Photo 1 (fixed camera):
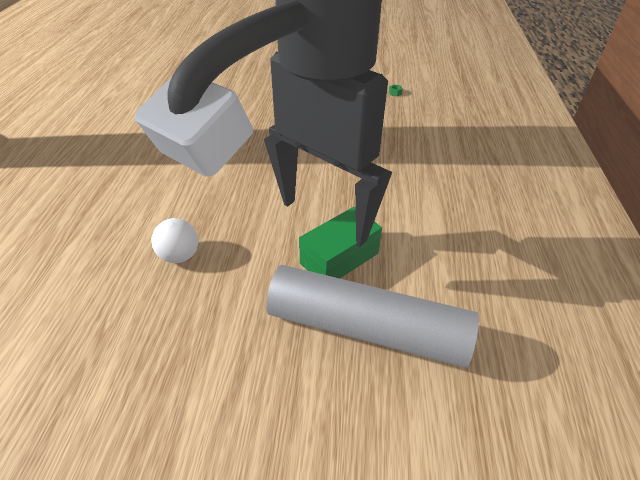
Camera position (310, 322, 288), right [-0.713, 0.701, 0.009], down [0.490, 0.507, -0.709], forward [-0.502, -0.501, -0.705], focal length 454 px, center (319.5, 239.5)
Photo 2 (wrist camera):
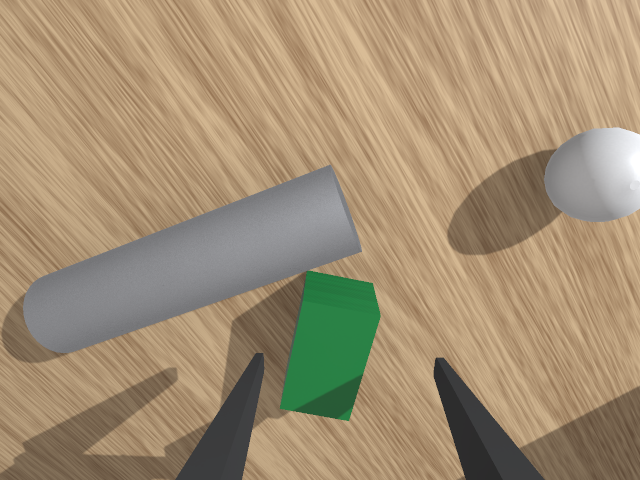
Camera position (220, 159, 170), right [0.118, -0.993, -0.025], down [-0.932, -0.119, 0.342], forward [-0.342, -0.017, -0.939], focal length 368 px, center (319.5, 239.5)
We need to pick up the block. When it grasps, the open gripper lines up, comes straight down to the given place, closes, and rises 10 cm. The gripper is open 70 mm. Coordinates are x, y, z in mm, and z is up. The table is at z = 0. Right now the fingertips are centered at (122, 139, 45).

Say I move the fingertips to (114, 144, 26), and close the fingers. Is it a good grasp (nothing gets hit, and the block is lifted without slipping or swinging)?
Yes.

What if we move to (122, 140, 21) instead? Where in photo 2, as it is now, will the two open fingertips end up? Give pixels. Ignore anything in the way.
(269, 328) and (417, 331)

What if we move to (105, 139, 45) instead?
(261, 394) and (425, 398)

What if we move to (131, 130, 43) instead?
(287, 341) and (458, 345)

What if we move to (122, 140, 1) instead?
(276, 306) and (409, 309)

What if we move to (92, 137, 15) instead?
(271, 371) and (407, 375)

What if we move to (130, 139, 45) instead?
(265, 345) and (438, 349)

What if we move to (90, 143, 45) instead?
(249, 418) and (408, 423)
